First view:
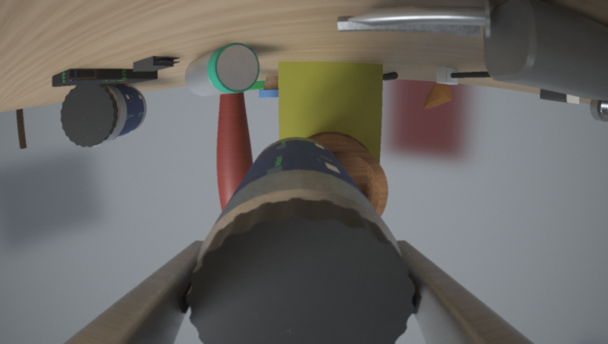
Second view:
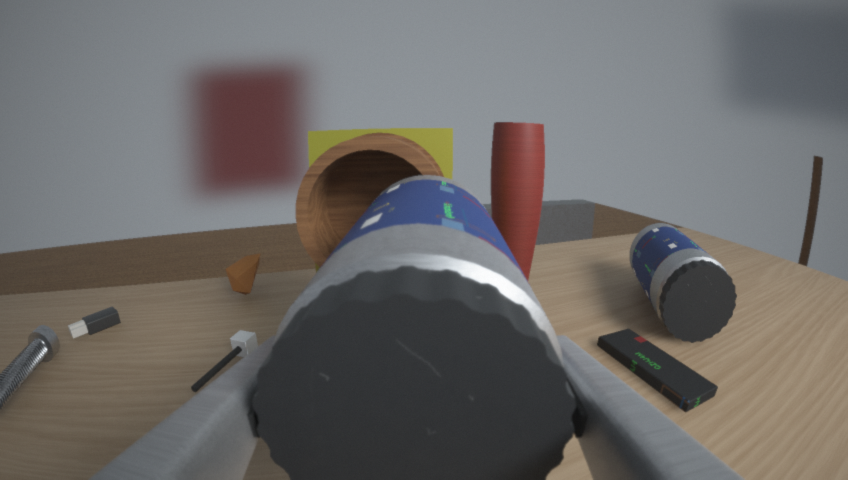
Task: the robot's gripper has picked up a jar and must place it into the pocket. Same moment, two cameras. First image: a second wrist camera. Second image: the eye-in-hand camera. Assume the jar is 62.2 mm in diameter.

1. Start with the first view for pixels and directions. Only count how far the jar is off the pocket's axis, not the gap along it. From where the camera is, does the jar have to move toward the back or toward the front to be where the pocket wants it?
back
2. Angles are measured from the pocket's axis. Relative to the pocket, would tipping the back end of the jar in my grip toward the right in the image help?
No
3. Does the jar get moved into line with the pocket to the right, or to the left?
right
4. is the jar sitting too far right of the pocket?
no
